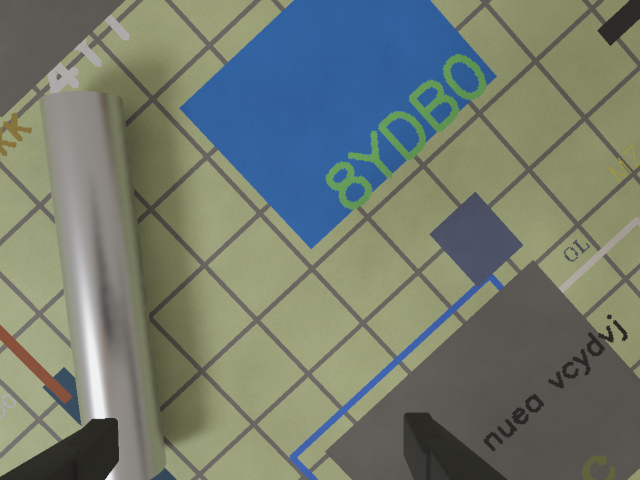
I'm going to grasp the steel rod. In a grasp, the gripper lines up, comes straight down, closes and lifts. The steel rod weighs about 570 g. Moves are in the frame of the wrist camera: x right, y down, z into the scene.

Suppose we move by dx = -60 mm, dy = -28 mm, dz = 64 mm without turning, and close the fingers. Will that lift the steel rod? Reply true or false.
true

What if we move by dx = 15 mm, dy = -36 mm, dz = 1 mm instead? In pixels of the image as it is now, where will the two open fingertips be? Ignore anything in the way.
(185, 288) and (466, 285)
